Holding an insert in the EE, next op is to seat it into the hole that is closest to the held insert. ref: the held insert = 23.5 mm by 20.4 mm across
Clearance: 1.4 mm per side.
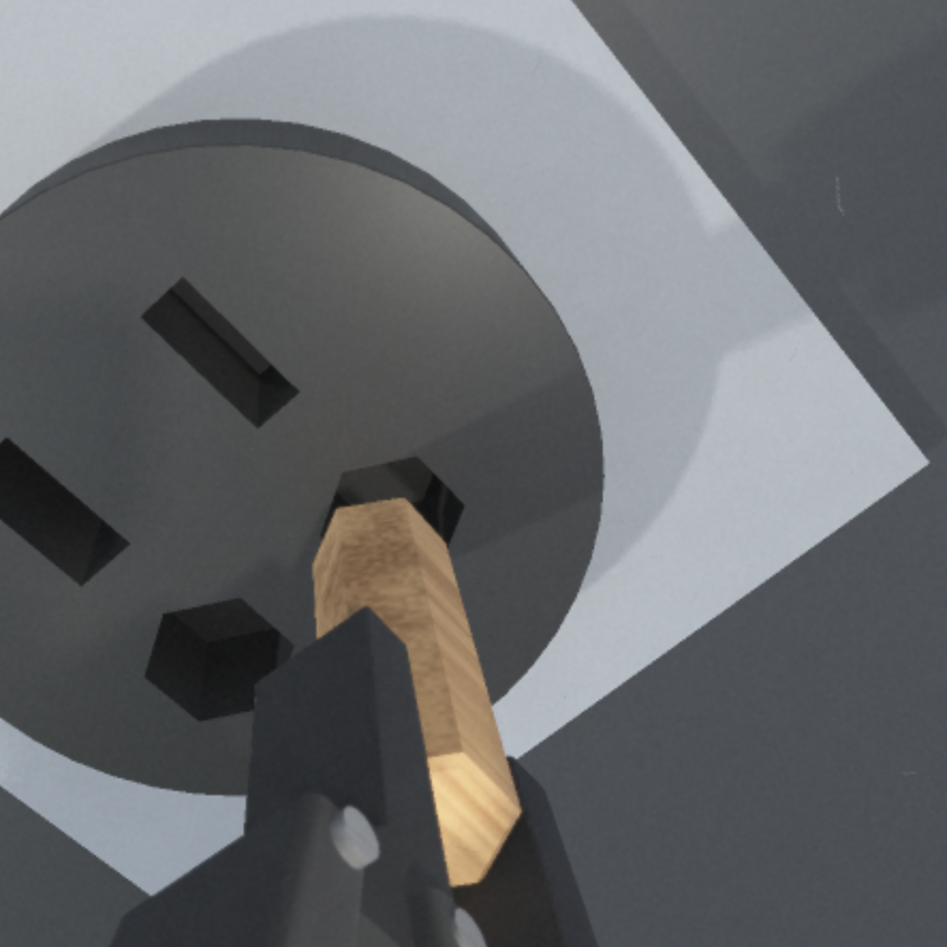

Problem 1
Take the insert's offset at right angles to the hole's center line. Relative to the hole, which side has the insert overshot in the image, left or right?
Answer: Left

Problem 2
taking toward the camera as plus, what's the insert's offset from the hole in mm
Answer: -2 mm

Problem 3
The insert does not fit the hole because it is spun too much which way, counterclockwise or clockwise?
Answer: clockwise

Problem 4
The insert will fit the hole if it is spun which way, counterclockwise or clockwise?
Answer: counterclockwise

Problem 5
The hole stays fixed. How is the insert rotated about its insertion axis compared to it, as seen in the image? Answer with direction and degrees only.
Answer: clockwise 3 degrees
